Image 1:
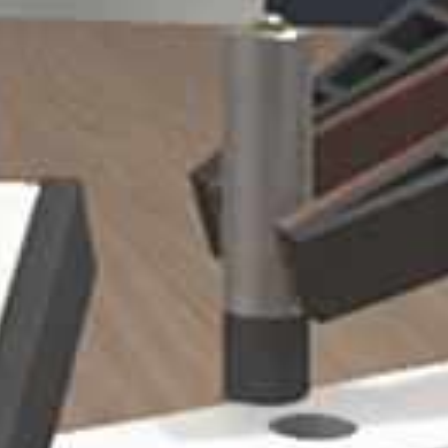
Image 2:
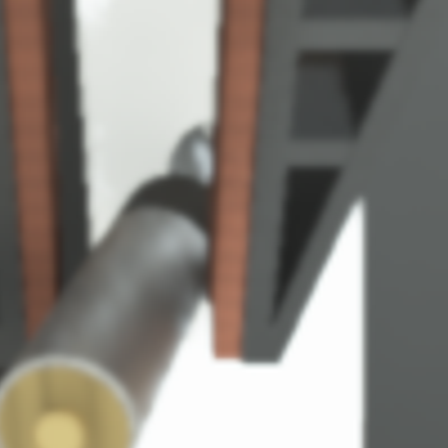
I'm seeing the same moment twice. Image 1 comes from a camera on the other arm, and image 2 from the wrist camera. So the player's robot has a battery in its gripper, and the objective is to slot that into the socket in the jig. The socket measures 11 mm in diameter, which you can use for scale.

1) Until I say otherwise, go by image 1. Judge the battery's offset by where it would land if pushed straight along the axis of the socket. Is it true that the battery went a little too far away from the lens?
Yes
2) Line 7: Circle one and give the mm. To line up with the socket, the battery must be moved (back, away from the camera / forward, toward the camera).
Forward, toward the camera, 1.0 mm
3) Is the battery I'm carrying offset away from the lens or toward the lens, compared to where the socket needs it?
It's offset away from the lens.
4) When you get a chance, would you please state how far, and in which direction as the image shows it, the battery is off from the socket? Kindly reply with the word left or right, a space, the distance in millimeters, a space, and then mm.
left 5.9 mm
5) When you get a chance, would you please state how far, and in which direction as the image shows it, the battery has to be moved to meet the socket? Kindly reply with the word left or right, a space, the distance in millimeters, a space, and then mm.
right 5.9 mm
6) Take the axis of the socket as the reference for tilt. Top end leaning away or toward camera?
away
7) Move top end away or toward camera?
toward
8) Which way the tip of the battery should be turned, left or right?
It should be turned to the left.
